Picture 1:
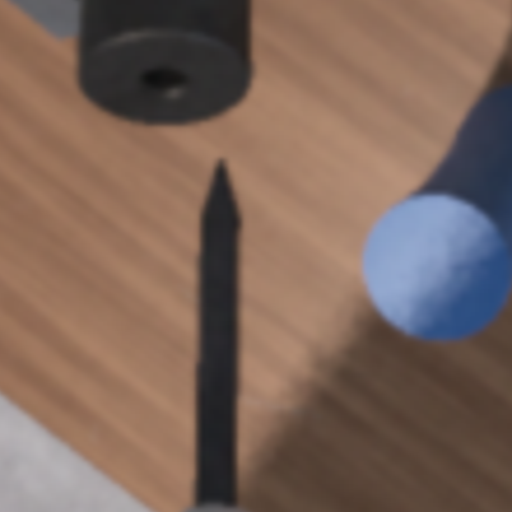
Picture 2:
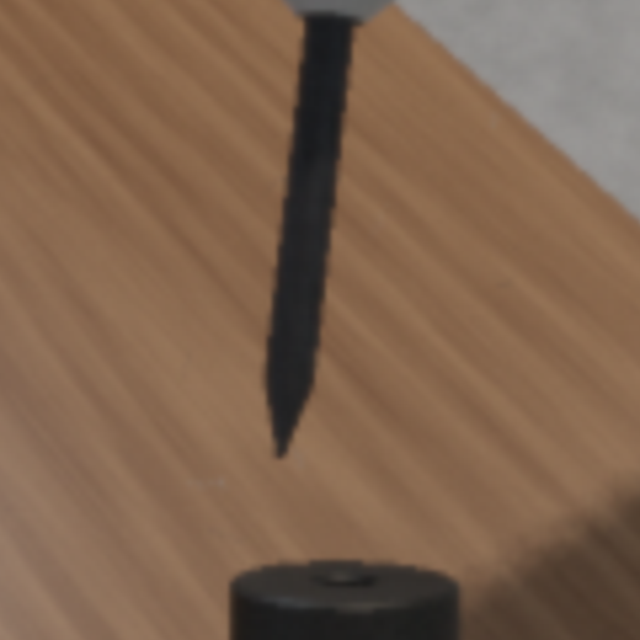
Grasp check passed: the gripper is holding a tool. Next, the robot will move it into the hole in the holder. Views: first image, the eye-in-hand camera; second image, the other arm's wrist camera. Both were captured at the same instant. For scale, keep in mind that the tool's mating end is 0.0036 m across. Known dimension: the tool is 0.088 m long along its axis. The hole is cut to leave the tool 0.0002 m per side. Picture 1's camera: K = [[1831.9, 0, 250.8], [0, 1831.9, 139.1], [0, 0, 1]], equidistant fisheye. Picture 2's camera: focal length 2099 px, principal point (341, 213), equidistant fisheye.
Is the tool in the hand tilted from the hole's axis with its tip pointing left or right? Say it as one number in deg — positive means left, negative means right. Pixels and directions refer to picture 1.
-1
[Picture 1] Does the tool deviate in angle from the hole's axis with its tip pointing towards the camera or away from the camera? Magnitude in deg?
towards, 9 degrees
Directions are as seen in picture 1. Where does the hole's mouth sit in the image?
(164, 83)
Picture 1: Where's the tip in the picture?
(221, 158)
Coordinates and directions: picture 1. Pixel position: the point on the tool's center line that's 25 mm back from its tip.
(216, 434)
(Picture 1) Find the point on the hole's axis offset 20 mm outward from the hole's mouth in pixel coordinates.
(161, 279)
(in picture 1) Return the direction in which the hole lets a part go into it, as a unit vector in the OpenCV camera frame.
[-0.01, -0.86, 0.51]
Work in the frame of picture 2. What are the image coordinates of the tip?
(280, 458)
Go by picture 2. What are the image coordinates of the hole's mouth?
(345, 580)
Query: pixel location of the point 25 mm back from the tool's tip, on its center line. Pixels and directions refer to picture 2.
(320, 108)
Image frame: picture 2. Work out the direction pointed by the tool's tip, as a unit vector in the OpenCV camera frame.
[-0.11, 0.99, -0.12]
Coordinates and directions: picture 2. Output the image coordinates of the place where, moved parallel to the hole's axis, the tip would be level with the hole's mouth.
(278, 573)
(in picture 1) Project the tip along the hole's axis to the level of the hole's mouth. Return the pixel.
(221, 81)
